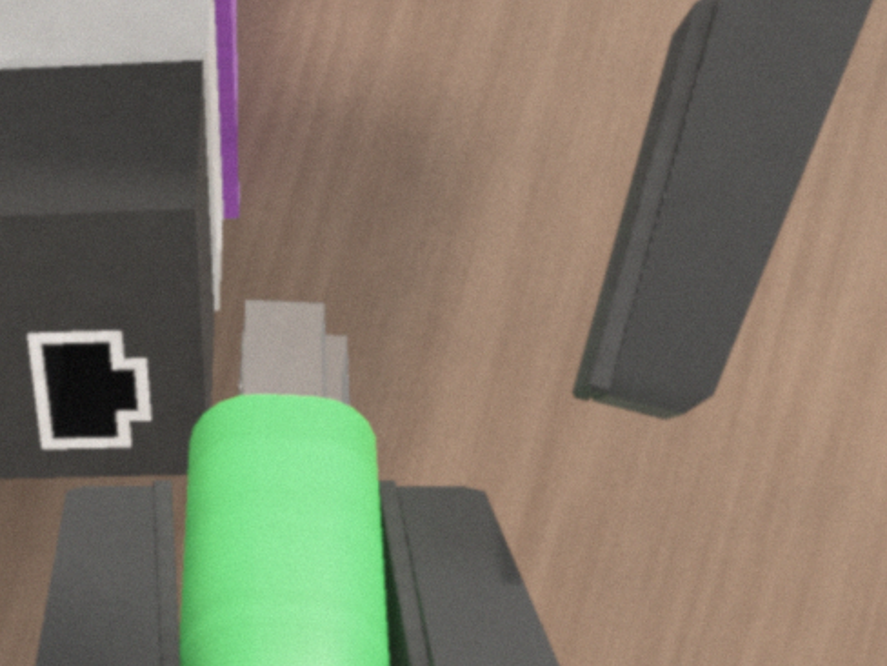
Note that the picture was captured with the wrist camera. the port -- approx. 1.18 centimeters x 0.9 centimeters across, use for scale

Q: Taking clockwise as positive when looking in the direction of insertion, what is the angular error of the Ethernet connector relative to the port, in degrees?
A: 5°
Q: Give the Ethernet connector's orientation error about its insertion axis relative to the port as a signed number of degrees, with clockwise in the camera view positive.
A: 5°
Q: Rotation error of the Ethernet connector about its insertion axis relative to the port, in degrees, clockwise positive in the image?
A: +5
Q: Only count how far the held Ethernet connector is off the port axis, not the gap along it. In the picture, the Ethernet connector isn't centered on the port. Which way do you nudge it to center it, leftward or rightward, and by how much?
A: Leftward, 18.2 mm
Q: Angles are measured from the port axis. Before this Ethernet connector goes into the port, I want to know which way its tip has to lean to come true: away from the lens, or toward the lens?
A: Away from the lens
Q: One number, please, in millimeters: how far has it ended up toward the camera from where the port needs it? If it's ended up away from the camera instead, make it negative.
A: +16.7 mm
